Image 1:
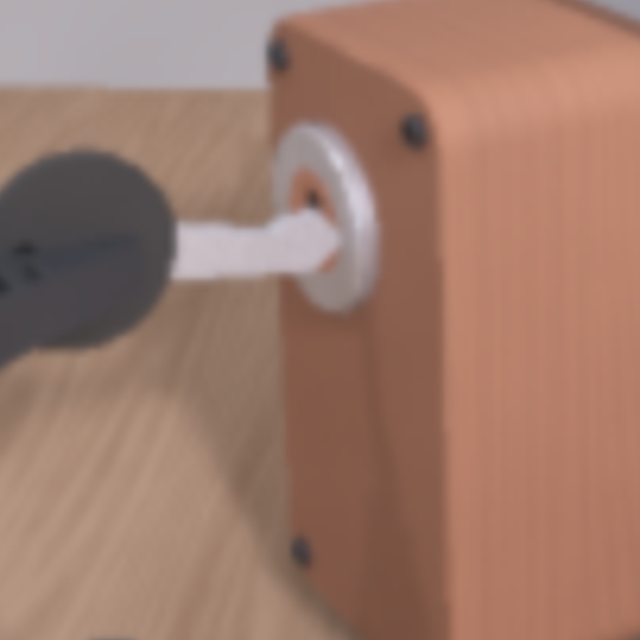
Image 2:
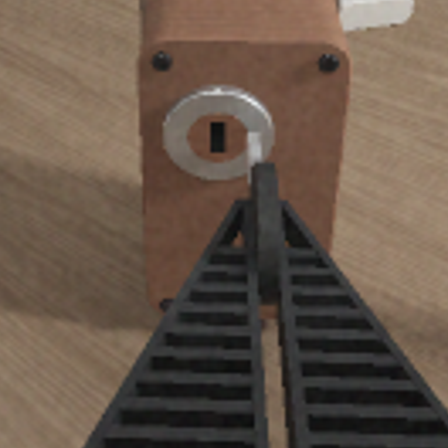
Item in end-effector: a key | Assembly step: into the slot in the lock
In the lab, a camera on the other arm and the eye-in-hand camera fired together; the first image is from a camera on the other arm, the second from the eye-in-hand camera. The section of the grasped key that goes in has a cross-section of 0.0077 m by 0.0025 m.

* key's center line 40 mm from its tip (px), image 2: (265, 252)
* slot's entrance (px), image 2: (218, 138)
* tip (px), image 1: (333, 236)
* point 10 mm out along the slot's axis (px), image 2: (218, 167)
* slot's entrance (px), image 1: (314, 220)

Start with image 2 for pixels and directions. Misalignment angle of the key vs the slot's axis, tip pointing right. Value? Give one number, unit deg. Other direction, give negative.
-1.0

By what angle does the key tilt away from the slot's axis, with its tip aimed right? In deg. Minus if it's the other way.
-1.0
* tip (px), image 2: (252, 139)

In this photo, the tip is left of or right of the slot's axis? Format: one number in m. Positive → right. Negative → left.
+0.0075

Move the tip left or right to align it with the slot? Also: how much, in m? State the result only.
left, 0.0075 m
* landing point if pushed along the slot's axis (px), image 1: (341, 234)
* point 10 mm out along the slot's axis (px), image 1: (243, 236)
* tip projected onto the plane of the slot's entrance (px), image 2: (251, 136)

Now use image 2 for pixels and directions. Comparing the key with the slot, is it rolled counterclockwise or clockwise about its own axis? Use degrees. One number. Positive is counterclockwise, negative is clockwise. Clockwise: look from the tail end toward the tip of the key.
-1.0

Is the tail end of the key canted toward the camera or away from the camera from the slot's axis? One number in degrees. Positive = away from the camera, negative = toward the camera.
-9.9

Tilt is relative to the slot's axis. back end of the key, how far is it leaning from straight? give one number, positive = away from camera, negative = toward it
-9.9°
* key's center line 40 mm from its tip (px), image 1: (27, 254)

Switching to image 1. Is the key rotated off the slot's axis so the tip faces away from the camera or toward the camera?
away

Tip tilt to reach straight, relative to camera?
4.5° toward the camera.
